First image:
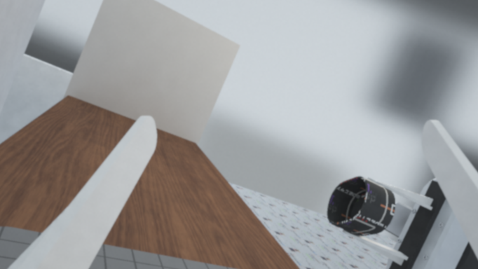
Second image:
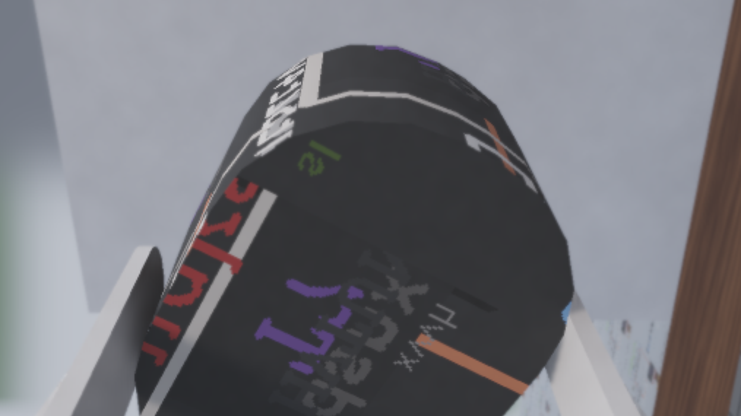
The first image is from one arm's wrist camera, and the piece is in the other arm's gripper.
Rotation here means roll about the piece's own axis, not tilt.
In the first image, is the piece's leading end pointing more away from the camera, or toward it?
toward
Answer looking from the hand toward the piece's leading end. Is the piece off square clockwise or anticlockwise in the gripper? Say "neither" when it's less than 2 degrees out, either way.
clockwise
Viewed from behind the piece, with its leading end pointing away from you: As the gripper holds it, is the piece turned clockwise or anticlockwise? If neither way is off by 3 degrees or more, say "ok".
clockwise
